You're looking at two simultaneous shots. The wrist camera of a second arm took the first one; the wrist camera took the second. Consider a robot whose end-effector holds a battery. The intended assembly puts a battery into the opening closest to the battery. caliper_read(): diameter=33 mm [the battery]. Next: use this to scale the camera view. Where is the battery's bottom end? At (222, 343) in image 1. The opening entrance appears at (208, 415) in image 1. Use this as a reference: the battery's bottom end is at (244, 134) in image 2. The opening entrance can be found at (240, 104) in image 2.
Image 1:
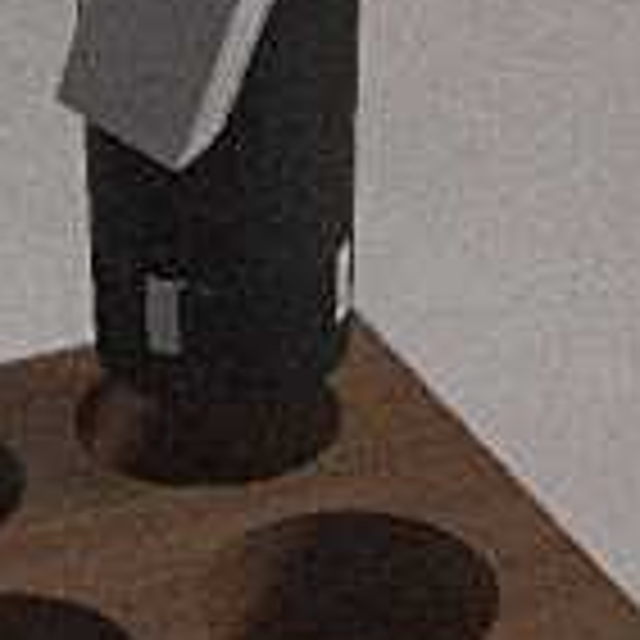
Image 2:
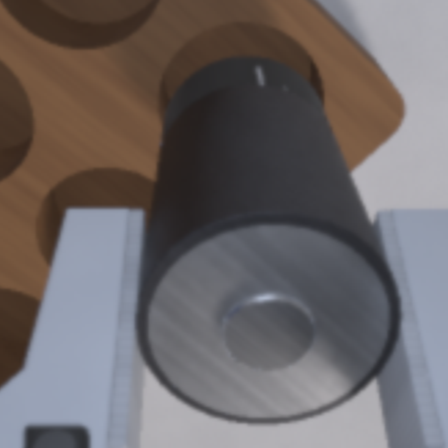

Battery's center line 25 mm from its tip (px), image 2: (251, 192)
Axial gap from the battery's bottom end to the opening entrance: 11.2 mm
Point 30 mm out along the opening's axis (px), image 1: (204, 206)
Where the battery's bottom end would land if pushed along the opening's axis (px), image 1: (223, 418)
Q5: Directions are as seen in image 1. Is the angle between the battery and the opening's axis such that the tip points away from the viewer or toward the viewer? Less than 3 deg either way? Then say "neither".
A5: neither
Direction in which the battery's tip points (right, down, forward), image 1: [0.06, 0.77, 0.63]
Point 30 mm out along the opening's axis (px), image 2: (248, 165)
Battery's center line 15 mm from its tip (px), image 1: (221, 237)
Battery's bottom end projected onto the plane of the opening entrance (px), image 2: (241, 114)
